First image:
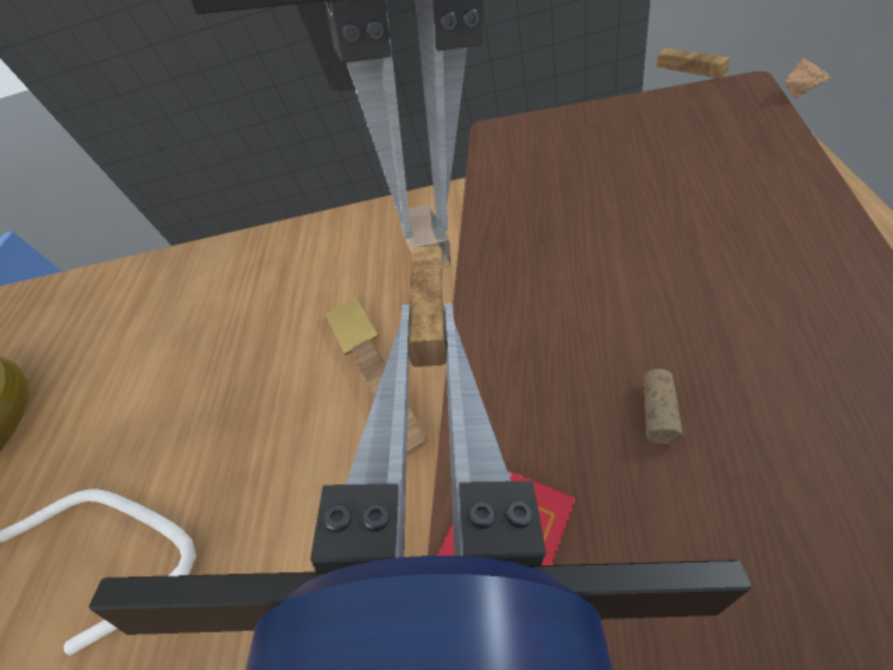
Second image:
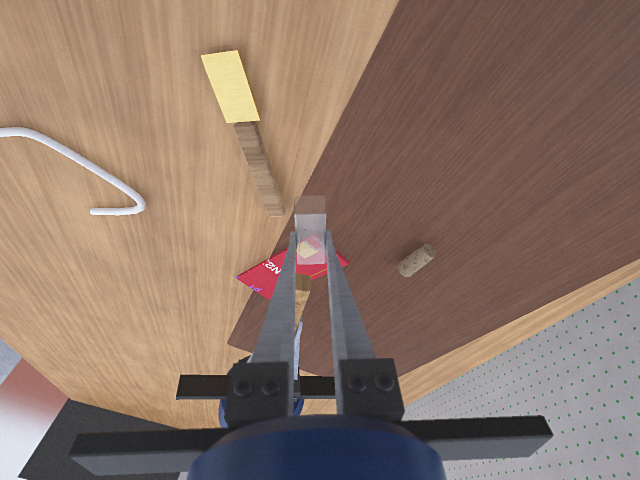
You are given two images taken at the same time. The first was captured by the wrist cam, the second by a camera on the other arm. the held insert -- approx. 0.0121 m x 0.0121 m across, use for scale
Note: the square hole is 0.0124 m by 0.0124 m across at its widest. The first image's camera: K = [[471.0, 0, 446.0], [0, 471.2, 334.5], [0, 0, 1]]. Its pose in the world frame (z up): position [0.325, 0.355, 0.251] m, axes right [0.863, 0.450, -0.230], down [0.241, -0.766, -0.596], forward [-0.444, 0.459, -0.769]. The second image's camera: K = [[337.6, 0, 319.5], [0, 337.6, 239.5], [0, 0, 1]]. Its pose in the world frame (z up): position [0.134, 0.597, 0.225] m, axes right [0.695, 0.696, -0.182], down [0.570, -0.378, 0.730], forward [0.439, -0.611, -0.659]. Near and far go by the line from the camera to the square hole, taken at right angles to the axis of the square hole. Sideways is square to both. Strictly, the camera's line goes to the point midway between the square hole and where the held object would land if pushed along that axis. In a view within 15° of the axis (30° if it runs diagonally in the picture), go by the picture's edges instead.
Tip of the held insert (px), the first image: (426, 259)
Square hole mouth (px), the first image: (434, 256)
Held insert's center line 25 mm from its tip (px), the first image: (427, 296)
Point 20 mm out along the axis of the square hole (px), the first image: (446, 281)
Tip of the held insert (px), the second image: (300, 282)
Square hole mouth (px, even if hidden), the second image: (311, 254)
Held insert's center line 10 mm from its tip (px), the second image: (296, 293)
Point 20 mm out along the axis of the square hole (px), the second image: (311, 278)
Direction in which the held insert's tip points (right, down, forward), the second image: [0.25, -0.72, -0.64]
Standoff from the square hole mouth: 13.0 mm
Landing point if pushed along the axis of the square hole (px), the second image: (299, 265)
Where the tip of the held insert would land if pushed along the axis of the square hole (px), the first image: (419, 243)
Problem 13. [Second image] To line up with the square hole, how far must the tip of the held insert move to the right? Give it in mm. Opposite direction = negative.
6.5
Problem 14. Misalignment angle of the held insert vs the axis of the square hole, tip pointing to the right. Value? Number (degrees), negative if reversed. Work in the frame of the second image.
14
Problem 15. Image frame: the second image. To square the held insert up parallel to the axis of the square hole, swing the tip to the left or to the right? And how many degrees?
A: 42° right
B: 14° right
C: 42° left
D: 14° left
D
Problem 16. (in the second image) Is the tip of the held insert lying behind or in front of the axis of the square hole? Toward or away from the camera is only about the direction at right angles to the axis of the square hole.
In front
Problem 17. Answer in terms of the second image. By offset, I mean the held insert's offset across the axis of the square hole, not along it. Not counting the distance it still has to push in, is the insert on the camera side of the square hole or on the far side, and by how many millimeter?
On the camera side, 8.0 mm.
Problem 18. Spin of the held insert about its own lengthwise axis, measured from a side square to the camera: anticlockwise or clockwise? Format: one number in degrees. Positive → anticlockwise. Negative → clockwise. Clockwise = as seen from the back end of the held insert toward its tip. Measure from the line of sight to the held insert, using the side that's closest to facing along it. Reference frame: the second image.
-13
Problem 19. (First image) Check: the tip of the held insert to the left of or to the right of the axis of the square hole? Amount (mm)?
3.6 mm left
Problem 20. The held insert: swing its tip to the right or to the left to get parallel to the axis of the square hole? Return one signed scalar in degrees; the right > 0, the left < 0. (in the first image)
-14
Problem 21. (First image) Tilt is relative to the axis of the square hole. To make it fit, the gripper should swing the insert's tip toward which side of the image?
Left
